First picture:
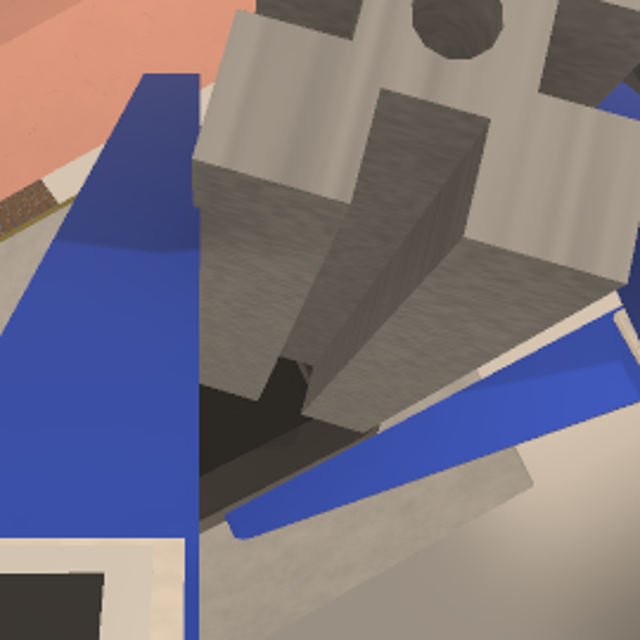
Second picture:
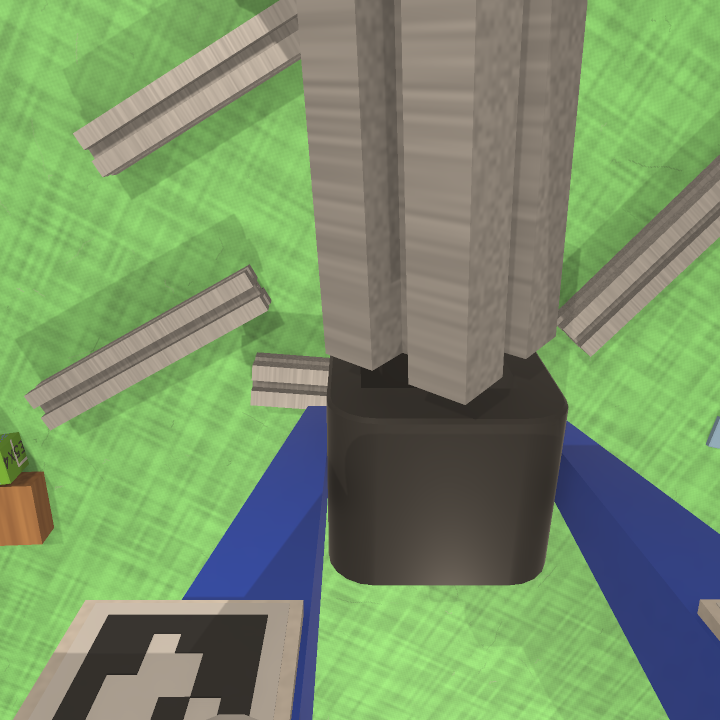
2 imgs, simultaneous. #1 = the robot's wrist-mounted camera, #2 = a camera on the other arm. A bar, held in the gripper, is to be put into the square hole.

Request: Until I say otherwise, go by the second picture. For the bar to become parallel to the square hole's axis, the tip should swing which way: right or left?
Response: Left
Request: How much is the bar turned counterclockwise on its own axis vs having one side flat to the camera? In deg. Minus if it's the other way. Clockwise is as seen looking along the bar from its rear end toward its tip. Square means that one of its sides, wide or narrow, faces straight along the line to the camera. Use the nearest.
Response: -35
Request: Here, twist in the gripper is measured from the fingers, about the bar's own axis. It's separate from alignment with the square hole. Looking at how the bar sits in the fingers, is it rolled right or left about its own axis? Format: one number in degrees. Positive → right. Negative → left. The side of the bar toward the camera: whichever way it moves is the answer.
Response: -16
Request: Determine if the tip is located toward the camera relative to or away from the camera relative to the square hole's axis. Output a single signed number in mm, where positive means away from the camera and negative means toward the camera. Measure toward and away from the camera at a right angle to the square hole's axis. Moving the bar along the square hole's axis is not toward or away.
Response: -12
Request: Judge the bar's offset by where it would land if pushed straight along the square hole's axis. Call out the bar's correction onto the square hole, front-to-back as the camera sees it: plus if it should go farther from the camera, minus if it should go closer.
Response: +12 mm
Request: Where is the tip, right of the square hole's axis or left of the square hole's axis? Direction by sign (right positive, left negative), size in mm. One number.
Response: 1
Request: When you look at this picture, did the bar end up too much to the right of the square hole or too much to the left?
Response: right
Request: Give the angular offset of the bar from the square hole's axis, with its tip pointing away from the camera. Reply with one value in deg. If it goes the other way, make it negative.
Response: 4
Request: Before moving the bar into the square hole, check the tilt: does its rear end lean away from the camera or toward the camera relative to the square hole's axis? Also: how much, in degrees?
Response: 4° toward
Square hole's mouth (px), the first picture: (213,371)
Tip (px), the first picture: (301,322)
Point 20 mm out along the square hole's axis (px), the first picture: (200,350)
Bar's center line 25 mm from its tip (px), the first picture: (316,293)
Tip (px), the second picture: (441,344)
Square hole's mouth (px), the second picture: (431,356)
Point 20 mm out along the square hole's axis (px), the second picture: (439,215)
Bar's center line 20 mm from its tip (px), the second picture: (442,179)
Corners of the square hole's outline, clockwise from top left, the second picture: (359,330), (489,330), (519,388), (361,388)
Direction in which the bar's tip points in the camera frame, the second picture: [0.05, 0.89, 0.46]
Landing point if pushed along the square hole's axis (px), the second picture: (438,394)
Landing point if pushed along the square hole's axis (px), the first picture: (303,330)
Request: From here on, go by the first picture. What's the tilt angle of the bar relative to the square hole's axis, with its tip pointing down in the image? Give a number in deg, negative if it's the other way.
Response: -1
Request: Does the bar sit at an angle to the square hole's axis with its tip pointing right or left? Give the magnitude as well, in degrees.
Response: 5° left
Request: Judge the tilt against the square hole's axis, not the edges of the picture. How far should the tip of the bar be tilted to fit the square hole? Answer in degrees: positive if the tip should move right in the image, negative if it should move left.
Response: +5°
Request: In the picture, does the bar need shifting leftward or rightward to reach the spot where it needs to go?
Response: It needs shifting leftward.
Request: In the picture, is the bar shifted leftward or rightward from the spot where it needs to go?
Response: It's shifted rightward.
